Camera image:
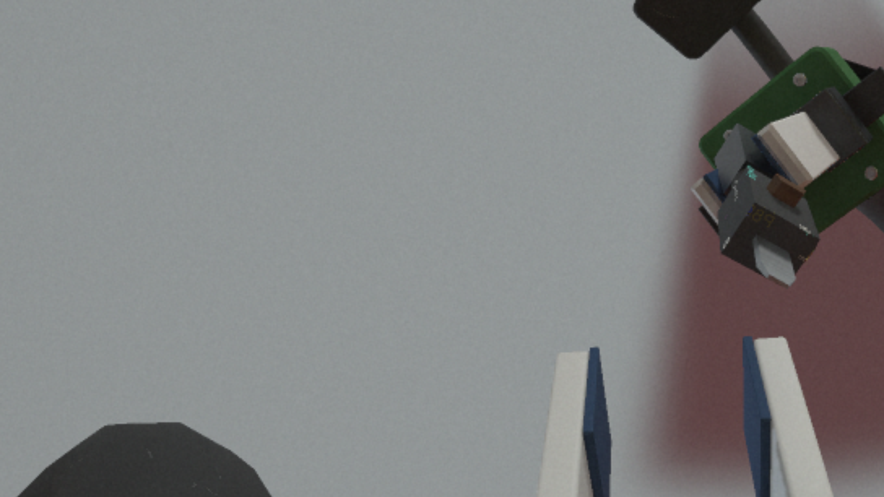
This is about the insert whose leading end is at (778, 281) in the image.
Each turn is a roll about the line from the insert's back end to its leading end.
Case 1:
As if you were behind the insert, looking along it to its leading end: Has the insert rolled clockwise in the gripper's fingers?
yes
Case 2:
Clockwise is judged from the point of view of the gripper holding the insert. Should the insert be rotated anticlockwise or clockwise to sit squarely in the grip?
anticlockwise
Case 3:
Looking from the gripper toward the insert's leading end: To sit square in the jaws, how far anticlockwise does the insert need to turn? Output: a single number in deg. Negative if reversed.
17
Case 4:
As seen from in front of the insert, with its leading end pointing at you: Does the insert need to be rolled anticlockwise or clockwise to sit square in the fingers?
clockwise
